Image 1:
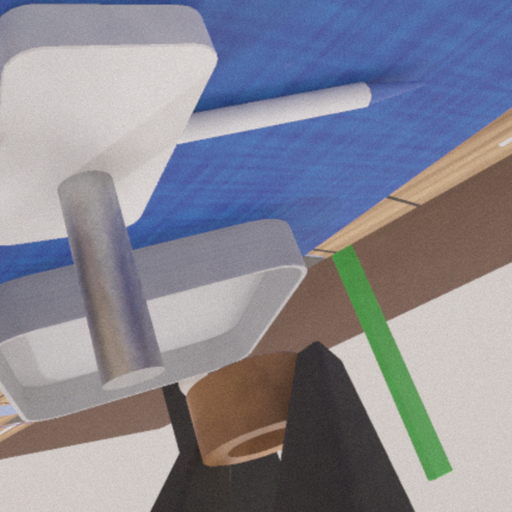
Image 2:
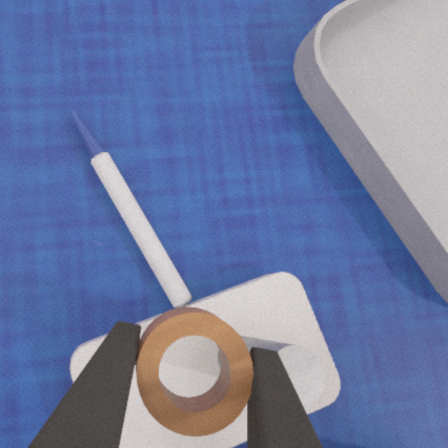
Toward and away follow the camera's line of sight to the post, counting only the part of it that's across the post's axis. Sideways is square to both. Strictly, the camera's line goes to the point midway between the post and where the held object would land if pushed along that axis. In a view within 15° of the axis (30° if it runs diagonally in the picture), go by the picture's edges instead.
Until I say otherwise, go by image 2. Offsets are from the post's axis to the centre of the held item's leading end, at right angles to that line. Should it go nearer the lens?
No
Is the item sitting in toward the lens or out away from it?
in
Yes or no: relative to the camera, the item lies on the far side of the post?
No
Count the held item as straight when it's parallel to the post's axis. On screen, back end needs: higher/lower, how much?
Higher, 7°
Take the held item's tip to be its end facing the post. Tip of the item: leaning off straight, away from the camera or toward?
Away
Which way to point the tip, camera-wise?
Toward the camera.
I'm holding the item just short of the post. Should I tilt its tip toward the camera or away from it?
Toward the camera.
